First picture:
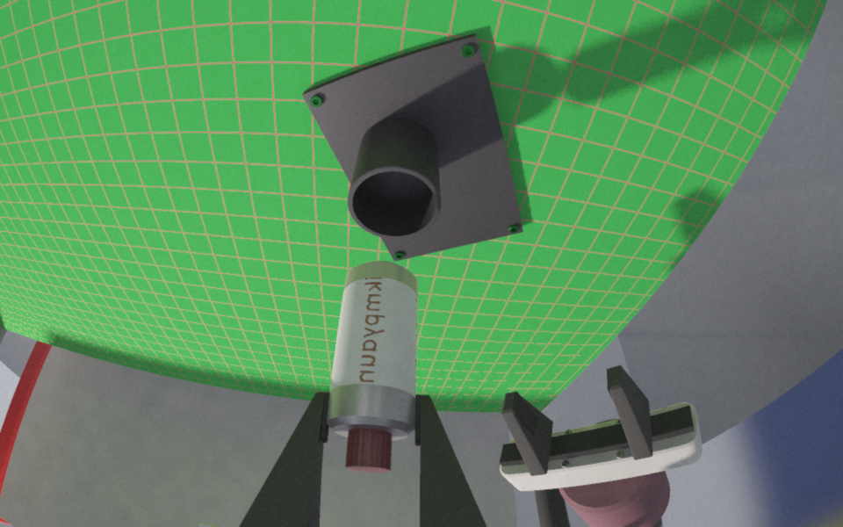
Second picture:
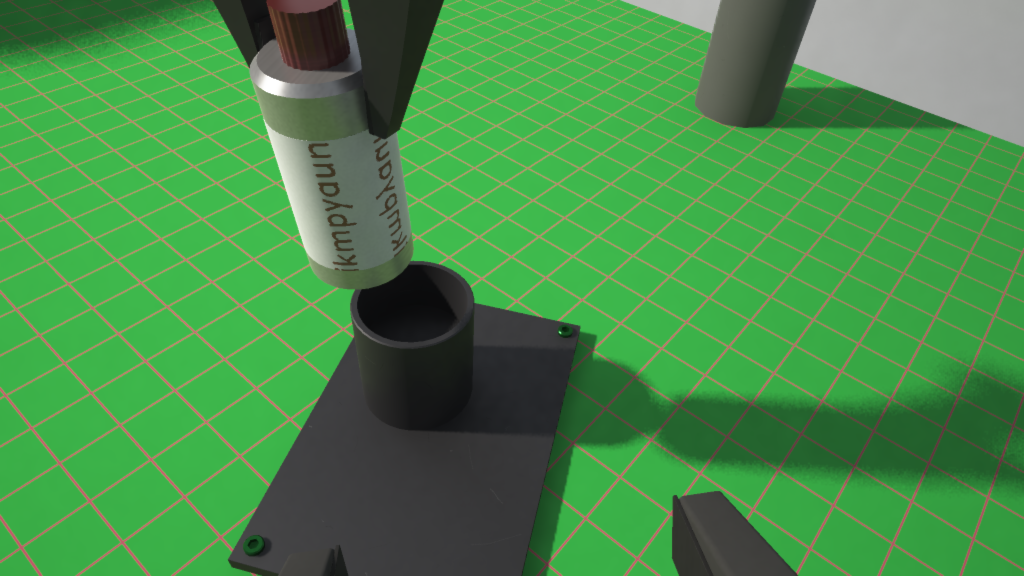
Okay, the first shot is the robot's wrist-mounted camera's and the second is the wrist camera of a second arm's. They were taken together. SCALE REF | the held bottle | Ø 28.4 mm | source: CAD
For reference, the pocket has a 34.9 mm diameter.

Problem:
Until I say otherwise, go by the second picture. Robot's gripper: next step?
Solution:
Swing the held bottle's tail end 4° right and 3° away from the camera, pivoting on its leading end. Shift the held bottle 13.2 mm right and 8.0 mm away from the camera. Then guide it straight in.
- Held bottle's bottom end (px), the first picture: (382, 279)
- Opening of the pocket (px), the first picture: (393, 206)
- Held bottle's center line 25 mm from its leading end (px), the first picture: (377, 336)
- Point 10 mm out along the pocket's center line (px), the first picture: (392, 221)
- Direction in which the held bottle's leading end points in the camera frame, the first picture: [0.01, -0.79, 0.61]
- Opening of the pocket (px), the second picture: (412, 301)
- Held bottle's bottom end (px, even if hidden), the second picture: (363, 256)
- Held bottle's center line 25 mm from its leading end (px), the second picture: (346, 185)
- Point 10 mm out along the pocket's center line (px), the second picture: (411, 278)
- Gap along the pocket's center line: 27.4 mm
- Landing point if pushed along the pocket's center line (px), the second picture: (372, 323)
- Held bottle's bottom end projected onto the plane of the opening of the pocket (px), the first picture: (386, 232)
